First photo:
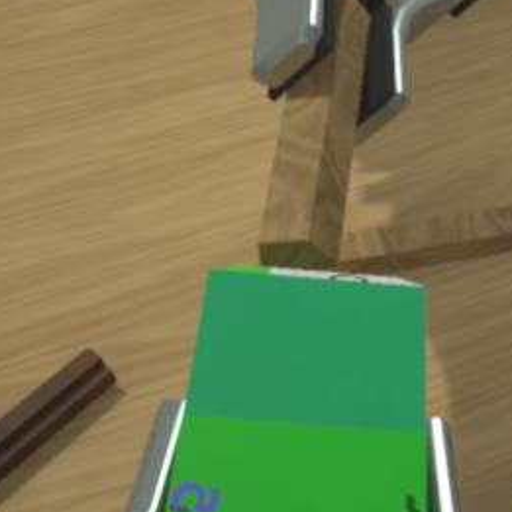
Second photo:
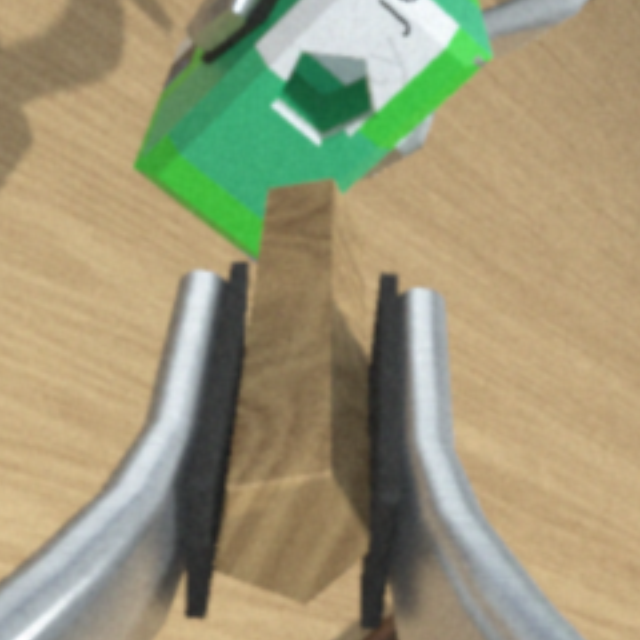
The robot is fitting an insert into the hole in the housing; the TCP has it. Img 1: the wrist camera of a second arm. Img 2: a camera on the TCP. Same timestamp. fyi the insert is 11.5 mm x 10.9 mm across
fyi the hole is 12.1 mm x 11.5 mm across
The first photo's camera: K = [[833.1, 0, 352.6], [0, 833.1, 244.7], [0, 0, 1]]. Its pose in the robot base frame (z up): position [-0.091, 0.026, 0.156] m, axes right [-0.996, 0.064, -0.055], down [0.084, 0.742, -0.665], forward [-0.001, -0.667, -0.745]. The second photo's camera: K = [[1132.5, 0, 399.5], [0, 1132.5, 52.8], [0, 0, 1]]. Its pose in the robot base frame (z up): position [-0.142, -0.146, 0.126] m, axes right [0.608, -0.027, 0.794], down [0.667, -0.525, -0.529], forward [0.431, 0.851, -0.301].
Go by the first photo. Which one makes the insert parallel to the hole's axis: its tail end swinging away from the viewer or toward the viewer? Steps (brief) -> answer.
Tip at [294, 261]
30 mm back along its center line: [320, 96]
If it were straight, that would be at [310, 106]
The difference has a component of 12.5 px toward the viewer
At about 4.67 px/mm, that's 12.5 / 4.67 = 2.7 mm
Its tail end leans asin(2.7 / 30) = 5° that way, so its tip points away from the viewer
=> Away
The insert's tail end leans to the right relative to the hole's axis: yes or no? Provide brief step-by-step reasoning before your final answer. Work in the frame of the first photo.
Tip at [294, 261]
30 mm back along its center line: [320, 96]
If it were straight, that would be at [310, 106]
The difference has a component of 9.7 px to the right
At about 6.39 px/mm, that's 9.7 / 6.39 = 1.5 mm
Its tail end leans asin(1.5 / 30) = 3° that way, so its tip points to the left
=> Yes
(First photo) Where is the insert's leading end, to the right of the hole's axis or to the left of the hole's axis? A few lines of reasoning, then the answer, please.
Tip at [294, 261], hole at [319, 340]
Gap along the axis ≈ 16.0 mm
Pushed straight in, it lands at [283, 364]
Its miss has a component of 33.8 px to the left
Scale that way ≈ 8.22 px/mm
Offset = 33.8 / 8.22 = 4.1 mm
=> Left
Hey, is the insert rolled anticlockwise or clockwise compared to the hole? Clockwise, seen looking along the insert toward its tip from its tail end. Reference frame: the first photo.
Anticlockwise
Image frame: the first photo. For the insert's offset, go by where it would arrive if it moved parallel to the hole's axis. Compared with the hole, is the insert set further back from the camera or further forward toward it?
Further back
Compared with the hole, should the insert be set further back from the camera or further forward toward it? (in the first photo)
Further forward
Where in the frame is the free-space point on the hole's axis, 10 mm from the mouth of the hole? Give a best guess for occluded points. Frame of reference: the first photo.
[324, 271]
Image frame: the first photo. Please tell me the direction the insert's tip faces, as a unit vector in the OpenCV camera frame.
[-0.10, 0.85, -0.53]
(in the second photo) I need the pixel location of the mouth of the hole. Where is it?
[326, 95]
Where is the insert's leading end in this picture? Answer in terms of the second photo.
[308, 222]
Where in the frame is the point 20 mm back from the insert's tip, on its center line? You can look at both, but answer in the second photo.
[302, 318]
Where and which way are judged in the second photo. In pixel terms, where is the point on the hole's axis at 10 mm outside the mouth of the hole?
[323, 134]
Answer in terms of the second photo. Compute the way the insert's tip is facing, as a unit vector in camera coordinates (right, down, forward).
[-0.05, -0.31, 0.95]
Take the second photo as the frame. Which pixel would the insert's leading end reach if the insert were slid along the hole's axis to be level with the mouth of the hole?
[314, 152]
